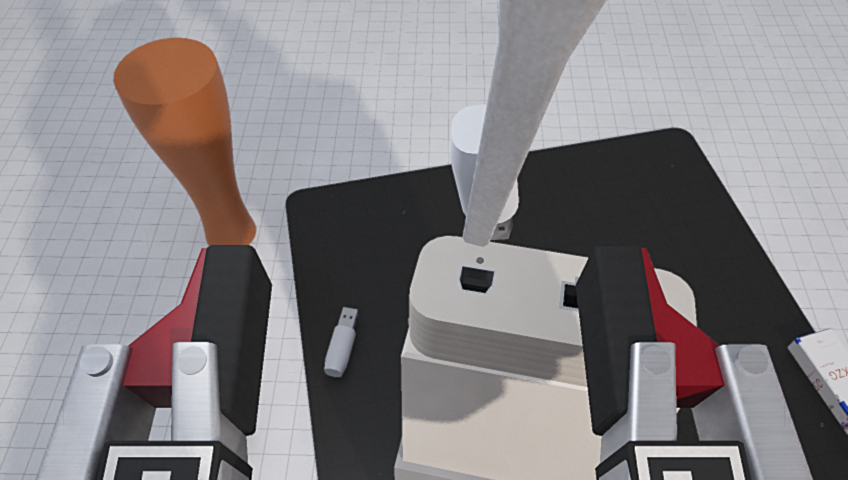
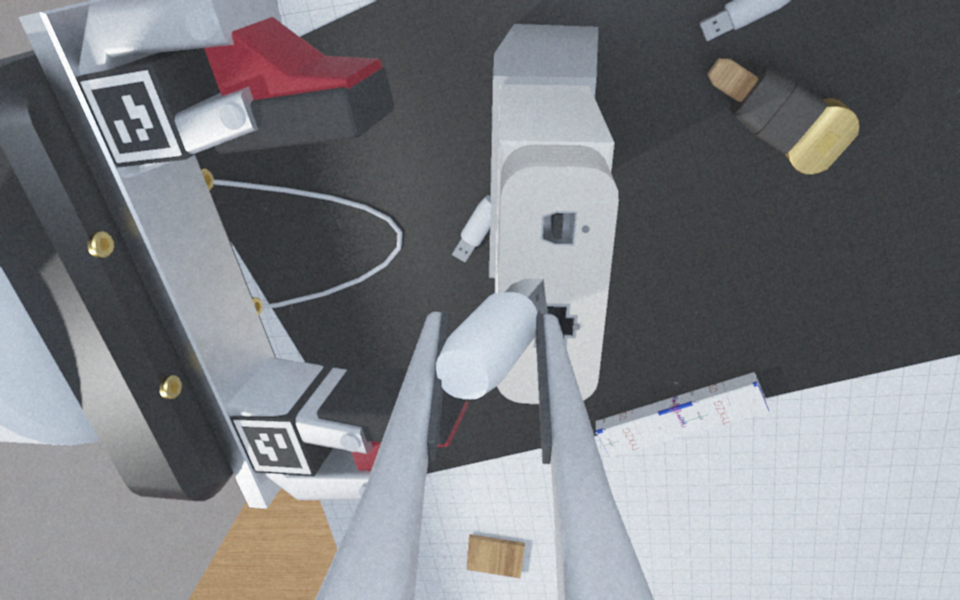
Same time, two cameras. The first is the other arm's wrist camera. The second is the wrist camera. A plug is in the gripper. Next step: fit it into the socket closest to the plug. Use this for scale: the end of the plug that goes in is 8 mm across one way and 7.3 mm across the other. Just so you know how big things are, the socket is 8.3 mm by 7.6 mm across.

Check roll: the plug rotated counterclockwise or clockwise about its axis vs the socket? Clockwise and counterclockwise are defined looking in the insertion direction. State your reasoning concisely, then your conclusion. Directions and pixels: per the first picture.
Across its leading end, its midline runs from [475, 226] to [512, 223]
Matched to the socket, that would run from [475, 223] to [512, 226]
So it's rolled about 10° counterclockwise
Answer: Counterclockwise
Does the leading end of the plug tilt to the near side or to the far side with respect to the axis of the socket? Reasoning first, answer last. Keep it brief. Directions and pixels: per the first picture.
If it were straight, the plug would be seen about 45° from end-on
It's seen about 26° from end-on
Its tail end leans 45 - 26 = 19° to the near side, so its leading end points to the far side
Answer: Far side
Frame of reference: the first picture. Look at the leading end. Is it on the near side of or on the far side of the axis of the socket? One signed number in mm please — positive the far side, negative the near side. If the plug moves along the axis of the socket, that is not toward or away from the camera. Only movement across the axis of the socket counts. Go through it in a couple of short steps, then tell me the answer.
The first picture: leading end at [494, 224], socket at [476, 280]
The second picture: leading end at [529, 295], socket at [558, 228]
Let g be the gap along the axis, d the offset away from the first picture's camera, and s the offset to the right in the first picture
s ≈ 2.6 mm
In the first picture it looks 12.2 mm out along the axis: 0.64 g + 0.77 d - 0.01 s = 12.2
In the second picture it looks -8.4 mm across the axis (right is positive): 0.99 d - 0.16 s = -8.4
Solving: g = 28.8 mm, d = -8.1 mm
Answer: -8.1
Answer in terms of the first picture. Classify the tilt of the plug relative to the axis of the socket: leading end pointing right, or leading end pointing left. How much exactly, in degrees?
Right, 7 degrees
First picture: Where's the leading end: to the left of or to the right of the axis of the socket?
Right
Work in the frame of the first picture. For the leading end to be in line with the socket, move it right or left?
Left
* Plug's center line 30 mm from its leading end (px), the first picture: [482, 151]
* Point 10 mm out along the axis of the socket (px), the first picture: [479, 253]
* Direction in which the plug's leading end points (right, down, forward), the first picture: [0.16, 0.41, 0.90]
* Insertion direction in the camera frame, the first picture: [-0.01, 0.68, 0.73]
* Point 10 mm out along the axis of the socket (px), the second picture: [561, 245]
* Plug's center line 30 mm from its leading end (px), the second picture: [477, 356]
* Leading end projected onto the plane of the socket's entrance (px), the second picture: [525, 239]
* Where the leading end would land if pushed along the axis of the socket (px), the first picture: [483, 306]
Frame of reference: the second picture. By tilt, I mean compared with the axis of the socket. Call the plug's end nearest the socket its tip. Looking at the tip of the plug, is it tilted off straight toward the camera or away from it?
Away
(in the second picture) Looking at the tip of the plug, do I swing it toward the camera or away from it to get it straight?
Toward
